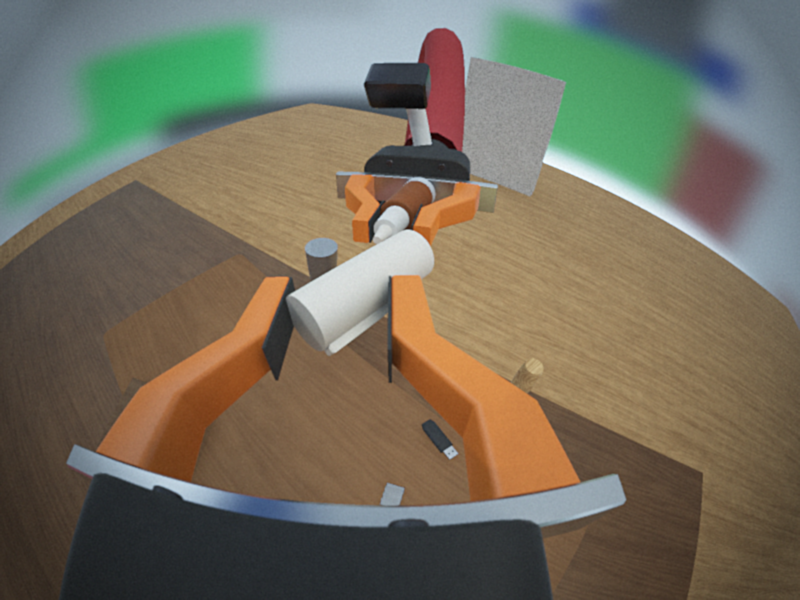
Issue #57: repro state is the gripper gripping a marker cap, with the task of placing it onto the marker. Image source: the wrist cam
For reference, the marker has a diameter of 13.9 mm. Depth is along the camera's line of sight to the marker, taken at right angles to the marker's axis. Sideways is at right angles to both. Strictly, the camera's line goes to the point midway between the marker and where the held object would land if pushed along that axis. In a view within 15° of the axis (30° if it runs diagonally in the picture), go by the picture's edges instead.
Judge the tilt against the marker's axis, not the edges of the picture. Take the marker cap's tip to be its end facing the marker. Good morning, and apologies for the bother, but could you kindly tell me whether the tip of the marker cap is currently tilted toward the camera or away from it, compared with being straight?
Toward
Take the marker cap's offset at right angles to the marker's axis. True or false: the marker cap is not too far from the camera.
True
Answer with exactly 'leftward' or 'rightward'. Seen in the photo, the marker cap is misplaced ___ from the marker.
rightward
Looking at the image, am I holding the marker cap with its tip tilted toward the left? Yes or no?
No
